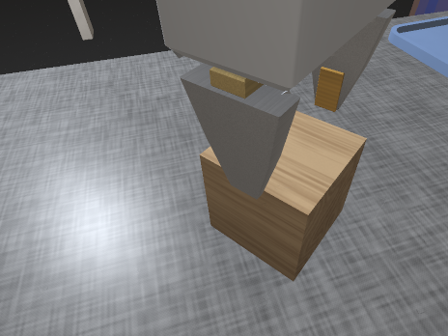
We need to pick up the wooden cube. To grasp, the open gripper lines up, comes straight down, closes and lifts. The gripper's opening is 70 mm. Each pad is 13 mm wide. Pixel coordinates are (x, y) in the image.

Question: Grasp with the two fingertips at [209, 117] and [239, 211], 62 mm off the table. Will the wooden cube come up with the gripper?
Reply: No.
